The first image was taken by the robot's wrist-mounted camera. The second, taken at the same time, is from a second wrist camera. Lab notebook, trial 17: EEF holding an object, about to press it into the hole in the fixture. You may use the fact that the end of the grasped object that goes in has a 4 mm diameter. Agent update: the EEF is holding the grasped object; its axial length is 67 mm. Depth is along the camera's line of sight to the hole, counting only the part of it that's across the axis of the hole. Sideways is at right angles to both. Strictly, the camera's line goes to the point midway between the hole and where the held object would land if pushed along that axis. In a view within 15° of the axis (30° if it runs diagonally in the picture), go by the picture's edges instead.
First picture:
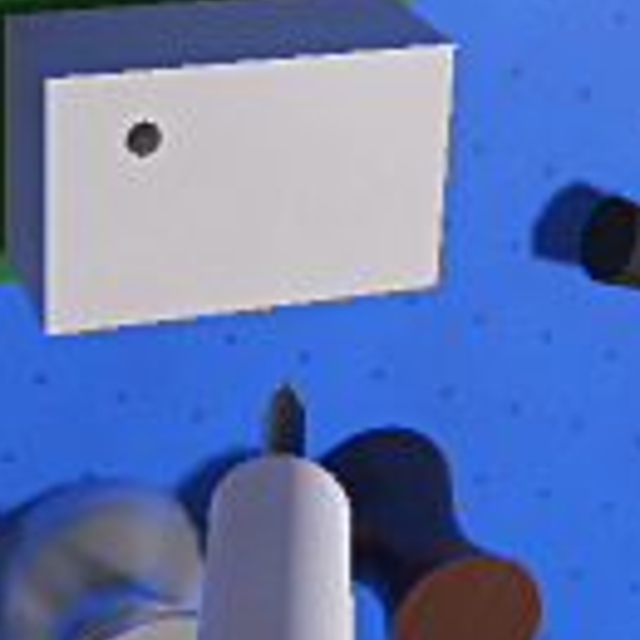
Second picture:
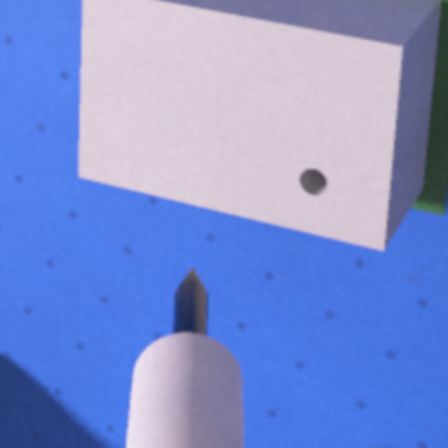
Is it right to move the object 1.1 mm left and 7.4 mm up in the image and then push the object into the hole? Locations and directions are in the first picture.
Not yet. Tilt the object's tail end 22 degrees right, pivoting on its leading end. Then make that move, and push it straight in.
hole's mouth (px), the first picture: (143, 139)
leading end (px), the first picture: (284, 381)
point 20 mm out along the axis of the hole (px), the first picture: (197, 210)
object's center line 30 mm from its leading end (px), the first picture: (277, 565)
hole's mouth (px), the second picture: (313, 182)
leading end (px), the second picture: (192, 270)
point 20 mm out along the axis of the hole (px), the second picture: (267, 241)
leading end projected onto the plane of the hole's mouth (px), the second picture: (308, 134)
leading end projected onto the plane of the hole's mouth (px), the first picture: (153, 196)
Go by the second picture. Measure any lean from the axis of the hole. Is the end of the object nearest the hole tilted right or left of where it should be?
left
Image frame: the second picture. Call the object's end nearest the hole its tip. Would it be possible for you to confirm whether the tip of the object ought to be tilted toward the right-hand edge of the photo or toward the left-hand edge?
It ought to be tilted toward the right-hand edge.
